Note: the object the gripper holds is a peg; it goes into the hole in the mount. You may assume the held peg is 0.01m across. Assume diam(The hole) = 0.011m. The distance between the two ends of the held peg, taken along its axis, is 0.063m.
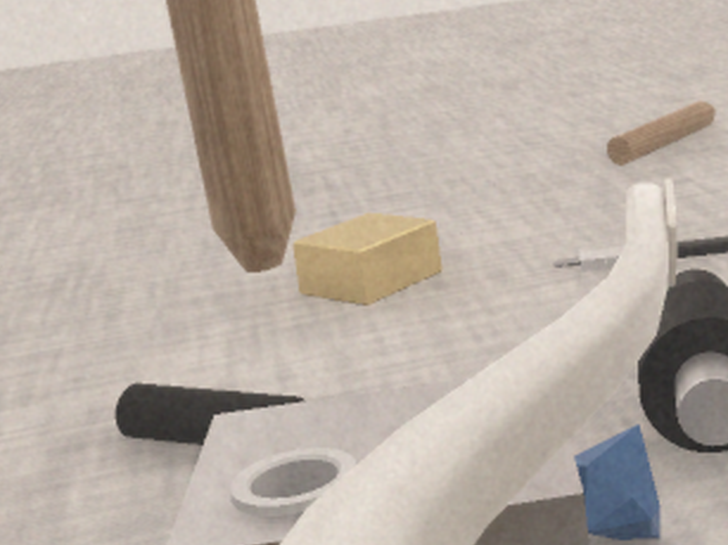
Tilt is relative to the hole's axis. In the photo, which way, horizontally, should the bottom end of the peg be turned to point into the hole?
Left
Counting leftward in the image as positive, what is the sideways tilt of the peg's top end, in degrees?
2°
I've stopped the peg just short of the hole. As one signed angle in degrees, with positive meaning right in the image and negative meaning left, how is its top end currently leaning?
-2°
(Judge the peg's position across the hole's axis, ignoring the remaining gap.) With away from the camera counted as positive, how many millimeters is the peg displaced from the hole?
-2.4 mm
